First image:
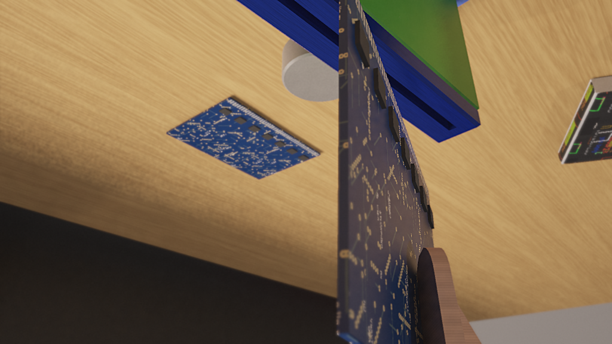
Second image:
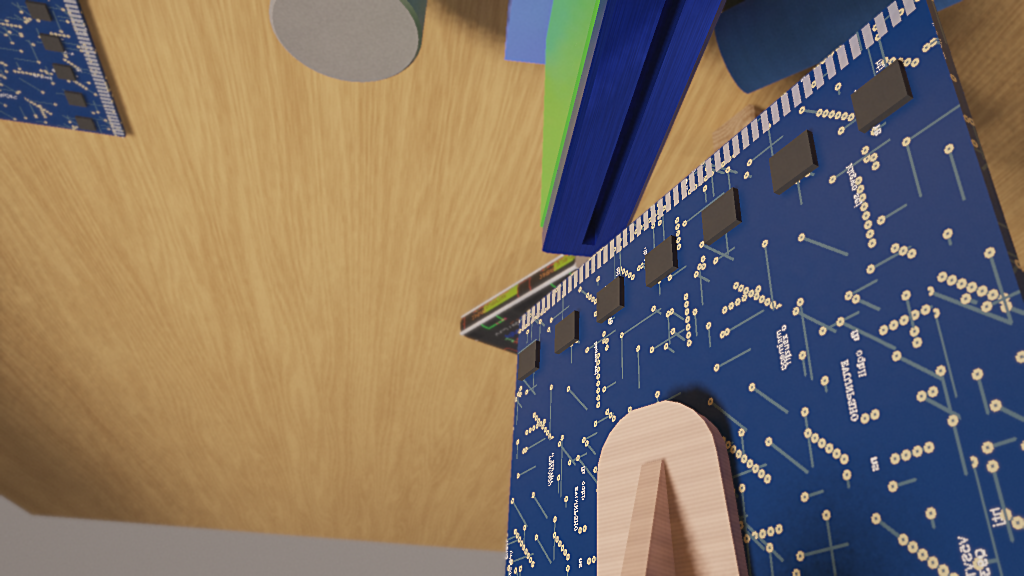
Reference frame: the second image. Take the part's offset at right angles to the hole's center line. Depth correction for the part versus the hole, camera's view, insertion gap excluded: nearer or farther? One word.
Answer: nearer

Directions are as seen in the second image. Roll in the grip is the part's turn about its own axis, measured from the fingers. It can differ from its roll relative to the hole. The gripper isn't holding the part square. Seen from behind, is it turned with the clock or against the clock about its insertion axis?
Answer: It's turned against the clock.

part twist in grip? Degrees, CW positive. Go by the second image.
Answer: -21°

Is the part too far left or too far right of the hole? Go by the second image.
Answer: right

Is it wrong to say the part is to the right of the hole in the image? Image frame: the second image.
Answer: No

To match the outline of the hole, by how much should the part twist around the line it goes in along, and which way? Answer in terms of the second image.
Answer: Anticlockwise, 23°.

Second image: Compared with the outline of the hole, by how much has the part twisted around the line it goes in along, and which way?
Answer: Clockwise, 23°.

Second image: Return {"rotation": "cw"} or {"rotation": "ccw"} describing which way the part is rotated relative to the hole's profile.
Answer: {"rotation": "cw"}

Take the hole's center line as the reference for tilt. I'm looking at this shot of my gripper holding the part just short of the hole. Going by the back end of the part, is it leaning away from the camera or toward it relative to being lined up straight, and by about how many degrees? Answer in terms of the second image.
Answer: Toward the camera, 3°
